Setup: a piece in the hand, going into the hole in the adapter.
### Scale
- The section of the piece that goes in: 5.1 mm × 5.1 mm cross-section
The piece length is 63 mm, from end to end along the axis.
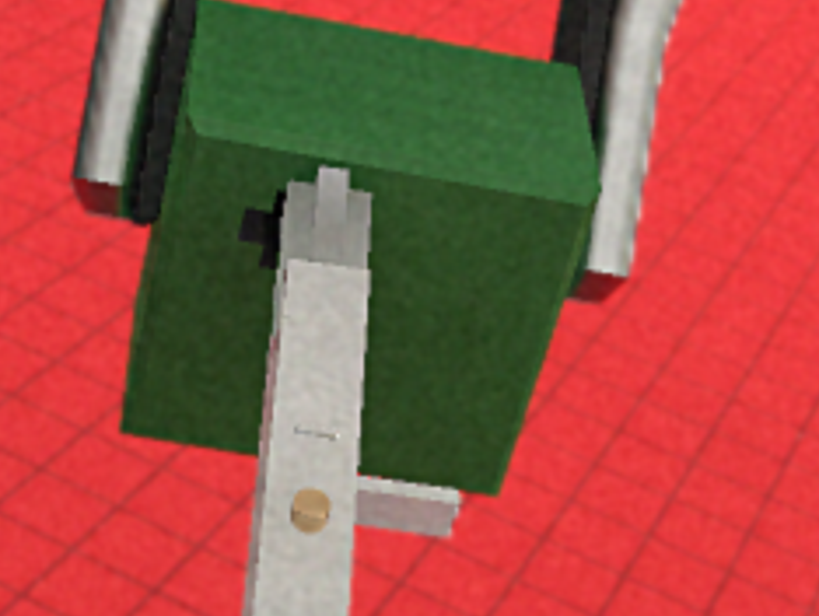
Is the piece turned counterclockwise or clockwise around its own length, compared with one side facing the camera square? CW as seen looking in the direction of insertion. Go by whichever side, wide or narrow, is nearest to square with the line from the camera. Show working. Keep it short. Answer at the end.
Across its leading end, its midline runs from (286, 189) to (369, 202)
Square to the camera, that would run from (286, 192) to (370, 199)
So it's rolled about 5° clockwise
Answer: Clockwise

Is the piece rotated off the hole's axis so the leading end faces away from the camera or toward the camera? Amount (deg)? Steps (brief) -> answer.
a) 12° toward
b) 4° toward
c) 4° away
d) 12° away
If it were straight, the piece would be seen about 33° from end-on
It's seen about 45° from end-on
Its back end leans 45 - 33 = 12° away from the camera, so its leading end points toward the camera
Answer: a

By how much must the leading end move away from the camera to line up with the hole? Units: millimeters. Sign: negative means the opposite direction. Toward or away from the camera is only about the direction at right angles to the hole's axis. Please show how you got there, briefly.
Leading end at (328, 196), hole at (287, 232)
Gap along the axis ≈ 0.7 mm
Pushed straight in, it lands at (328, 190)
Its miss has a component of 42.3 px toward the camera
Scale that way ≈ 13.7 px/mm
Offset = 42.3 / 13.7 = 3.1 mm
Answer: 3.1

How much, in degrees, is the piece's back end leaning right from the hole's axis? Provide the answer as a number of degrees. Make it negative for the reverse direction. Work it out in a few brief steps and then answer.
Leading end at (328, 196)
20 mm back along its center line: (305, 460)
If it were straight, that would be at (329, 404)
The difference has a component of 22.7 px left
At about 18.84 px/mm, that's 22.7 / 18.84 = 1.2 mm
Its back end leans asin(1.2 / 20) = 3° that way, so its leading end points right
Answer: -3

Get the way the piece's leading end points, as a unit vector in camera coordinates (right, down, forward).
[0.07, -0.68, 0.73]

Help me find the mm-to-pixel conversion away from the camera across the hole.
13.5

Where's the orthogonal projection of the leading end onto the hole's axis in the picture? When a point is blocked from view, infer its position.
(287, 238)

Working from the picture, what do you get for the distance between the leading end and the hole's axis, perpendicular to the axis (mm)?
3.9
